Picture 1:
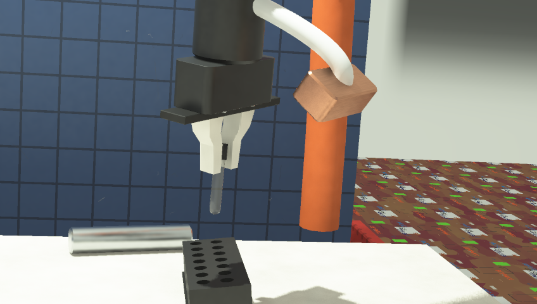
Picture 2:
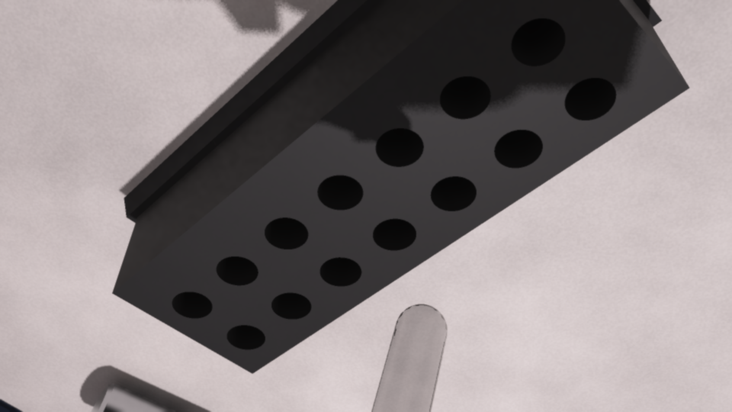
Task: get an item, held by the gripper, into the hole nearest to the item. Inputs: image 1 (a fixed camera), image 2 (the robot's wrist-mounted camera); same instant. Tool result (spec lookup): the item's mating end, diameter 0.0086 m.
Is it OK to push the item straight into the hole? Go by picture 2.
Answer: Not yet. Tilt the item's tail end 14.2° right, pivoting on its tip. Shift the item 3 mm left and 3 mm towards the camera. Then slide it straight in.

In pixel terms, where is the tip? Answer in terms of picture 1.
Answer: (214, 214)

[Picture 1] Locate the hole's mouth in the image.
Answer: (222, 266)

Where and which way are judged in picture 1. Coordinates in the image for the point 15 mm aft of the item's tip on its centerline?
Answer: (216, 194)

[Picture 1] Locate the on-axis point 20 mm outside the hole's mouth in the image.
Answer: (221, 241)

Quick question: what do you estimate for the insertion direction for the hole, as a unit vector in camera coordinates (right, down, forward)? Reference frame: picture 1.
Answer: [0.05, 0.98, 0.18]

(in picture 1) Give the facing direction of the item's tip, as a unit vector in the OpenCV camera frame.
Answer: [-0.09, 1.00, -0.03]

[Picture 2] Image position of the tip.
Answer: (425, 311)

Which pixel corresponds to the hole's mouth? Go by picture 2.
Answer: (399, 147)

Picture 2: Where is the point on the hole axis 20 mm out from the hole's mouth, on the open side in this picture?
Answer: (403, 211)

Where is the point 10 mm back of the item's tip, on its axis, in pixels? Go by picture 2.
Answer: (414, 358)

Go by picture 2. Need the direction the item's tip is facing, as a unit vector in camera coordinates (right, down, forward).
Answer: [0.25, -0.65, 0.72]

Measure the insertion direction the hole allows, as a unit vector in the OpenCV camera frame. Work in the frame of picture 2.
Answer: [0.00, -0.65, 0.76]

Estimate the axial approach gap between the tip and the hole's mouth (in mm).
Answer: 42

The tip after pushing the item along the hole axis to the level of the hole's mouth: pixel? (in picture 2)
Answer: (413, 159)

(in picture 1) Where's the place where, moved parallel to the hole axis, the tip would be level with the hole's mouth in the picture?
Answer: (217, 266)

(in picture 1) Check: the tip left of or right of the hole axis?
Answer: left

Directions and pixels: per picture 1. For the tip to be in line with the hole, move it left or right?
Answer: right
